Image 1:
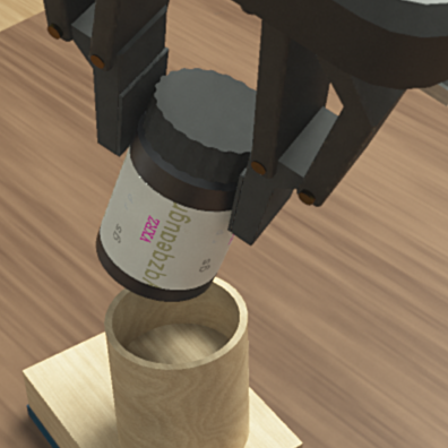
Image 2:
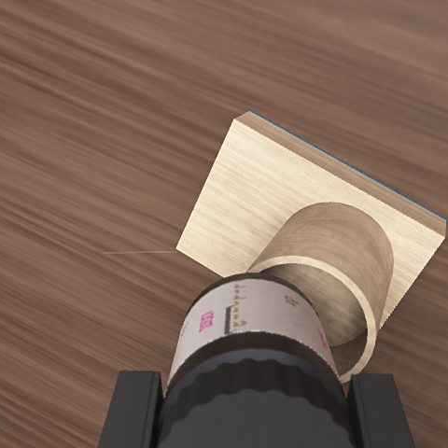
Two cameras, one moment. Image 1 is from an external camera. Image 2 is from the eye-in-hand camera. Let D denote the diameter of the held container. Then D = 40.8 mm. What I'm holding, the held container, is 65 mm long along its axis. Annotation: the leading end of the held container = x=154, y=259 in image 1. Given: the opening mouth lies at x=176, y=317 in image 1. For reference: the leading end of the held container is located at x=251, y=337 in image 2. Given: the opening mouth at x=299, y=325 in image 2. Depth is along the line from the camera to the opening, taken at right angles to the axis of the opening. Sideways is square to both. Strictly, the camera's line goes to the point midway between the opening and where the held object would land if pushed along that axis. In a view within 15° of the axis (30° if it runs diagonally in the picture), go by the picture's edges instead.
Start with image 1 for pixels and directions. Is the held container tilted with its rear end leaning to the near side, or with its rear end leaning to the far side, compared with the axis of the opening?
Near side
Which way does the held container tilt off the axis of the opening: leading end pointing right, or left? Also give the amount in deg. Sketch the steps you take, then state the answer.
Leading end at x=154, y=259
50 mm back along its center line: x=202, y=146
If it were straight, that would be at x=144, y=133
The difference has a component of 56.6 px right
At about 3.32 px/mm, that's 56.6 / 3.32 = 17.0 mm
Its rear end leans asin(17.0 / 50) = 20° that way, so its leading end points left
Answer: Left, 20°
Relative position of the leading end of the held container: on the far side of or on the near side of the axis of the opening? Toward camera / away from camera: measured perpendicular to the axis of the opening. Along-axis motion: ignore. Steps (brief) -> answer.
Image 1: leading end at x=154, y=259, opening at x=176, y=317
Image 2: leading end at x=251, y=337, opening at x=299, y=325
Let g be the gap along the axis, d the offset away from image 1's camera, and s the offset to the right in image 1
s ≈ -5.5 mm
In image 1 it looks 19.6 mm out along the axis: 0.73 g + 0.69 d + 0.01 s = 19.6
In image 2 it looks 9.5 mm out along the axis: 0.54 g - 0.46 d - 0.71 s = 9.5
Solving: g = 18.2 mm, d = 9.2 mm
Answer: Far side
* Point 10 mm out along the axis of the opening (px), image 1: x=174, y=295
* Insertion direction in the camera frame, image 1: [-0.01, 0.80, 0.60]
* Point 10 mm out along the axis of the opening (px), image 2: x=291, y=341
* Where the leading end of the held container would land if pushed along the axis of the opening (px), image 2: x=269, y=308
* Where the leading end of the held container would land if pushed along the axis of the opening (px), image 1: x=158, y=300
